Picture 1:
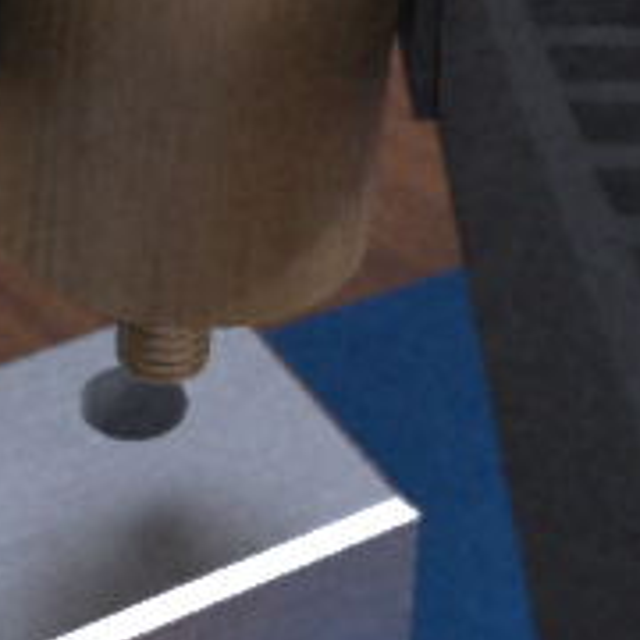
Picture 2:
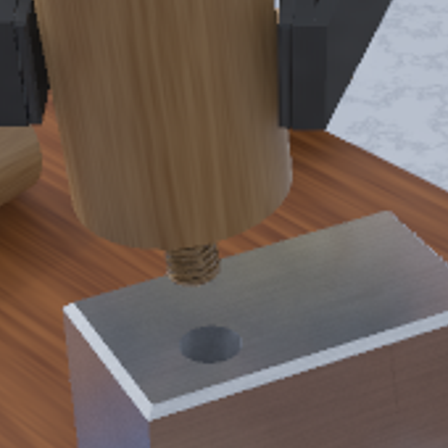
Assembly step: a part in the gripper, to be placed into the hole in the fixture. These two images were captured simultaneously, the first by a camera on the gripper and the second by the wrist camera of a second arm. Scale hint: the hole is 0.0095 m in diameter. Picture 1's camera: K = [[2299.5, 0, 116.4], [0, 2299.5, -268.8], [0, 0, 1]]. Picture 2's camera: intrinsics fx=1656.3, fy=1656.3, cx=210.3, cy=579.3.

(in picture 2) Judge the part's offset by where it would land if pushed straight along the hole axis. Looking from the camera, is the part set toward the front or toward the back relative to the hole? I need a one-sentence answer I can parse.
It is set toward the back.
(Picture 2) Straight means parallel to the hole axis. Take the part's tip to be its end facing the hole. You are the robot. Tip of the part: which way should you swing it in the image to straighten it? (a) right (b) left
b
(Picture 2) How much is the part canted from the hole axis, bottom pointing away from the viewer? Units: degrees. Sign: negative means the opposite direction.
2
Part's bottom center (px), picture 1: [161, 355]
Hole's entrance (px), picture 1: [133, 402]
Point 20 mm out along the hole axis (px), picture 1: [134, 213]
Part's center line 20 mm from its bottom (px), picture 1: [182, 149]
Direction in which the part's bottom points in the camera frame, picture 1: [-0.08, 0.92, 0.39]
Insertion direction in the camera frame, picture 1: [0.00, 0.90, 0.43]
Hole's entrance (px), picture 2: [210, 344]
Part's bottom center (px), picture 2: [194, 271]
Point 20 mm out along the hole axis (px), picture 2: [205, 224]
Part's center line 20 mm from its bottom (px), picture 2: [176, 150]
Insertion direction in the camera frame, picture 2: [0.03, 0.73, 0.68]
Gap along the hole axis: 9.4 mm
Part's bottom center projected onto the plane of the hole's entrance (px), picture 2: [196, 325]
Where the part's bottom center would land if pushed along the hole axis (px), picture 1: [160, 442]
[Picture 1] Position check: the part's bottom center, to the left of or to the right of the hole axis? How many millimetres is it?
2.3 mm right
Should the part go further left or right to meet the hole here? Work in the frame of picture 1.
left
